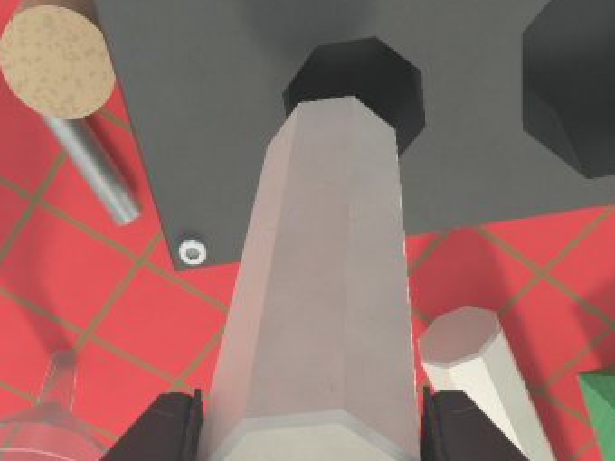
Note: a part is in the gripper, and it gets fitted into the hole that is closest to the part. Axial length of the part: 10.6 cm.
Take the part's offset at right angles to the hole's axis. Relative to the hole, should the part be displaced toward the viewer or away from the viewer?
Toward the viewer
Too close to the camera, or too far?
Too far.
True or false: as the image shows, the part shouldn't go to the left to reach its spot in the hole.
True
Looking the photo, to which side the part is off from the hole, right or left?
Left
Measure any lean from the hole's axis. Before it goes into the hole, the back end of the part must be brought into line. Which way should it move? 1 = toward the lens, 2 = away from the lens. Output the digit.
2
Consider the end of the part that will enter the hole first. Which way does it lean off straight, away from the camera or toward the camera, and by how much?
Away from the camera, 9°
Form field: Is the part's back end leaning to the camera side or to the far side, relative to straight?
The back end leans 9° to the camera side.
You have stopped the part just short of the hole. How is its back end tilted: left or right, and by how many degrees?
Left, 3°
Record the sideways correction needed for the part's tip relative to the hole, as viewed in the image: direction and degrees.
Left, 3°
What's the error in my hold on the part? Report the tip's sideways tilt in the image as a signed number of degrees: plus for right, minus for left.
3°
